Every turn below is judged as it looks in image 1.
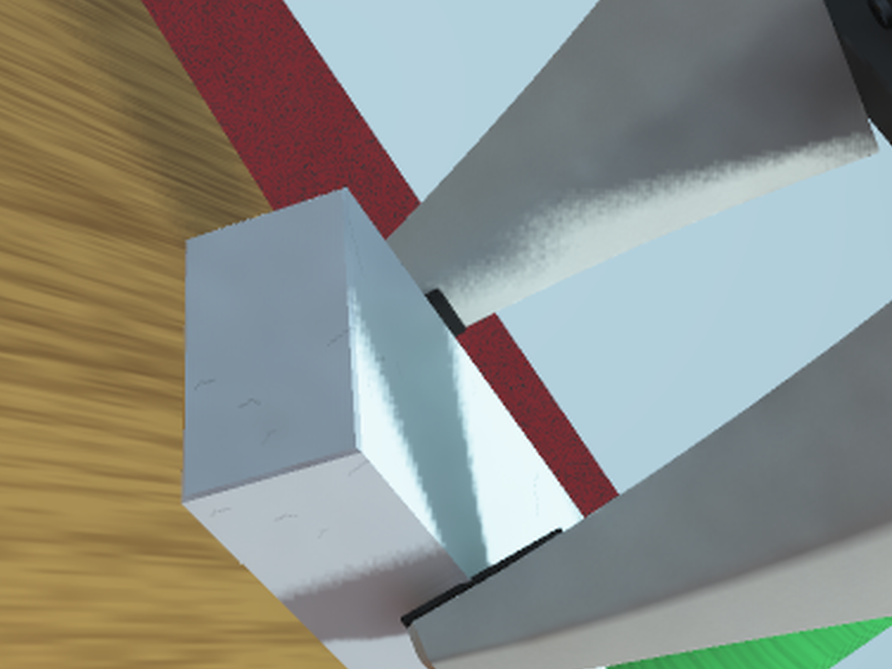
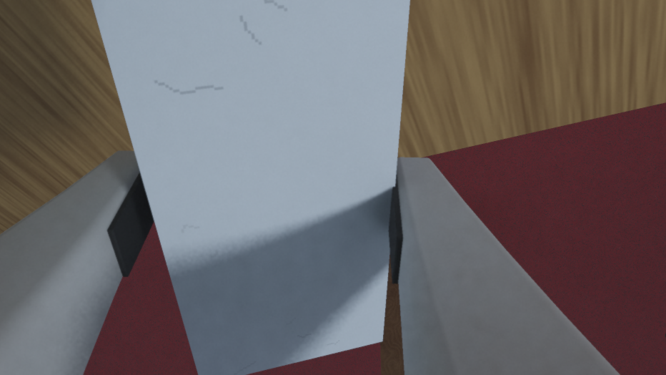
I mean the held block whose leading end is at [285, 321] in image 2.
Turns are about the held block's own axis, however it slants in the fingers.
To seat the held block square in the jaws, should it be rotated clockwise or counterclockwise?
counterclockwise
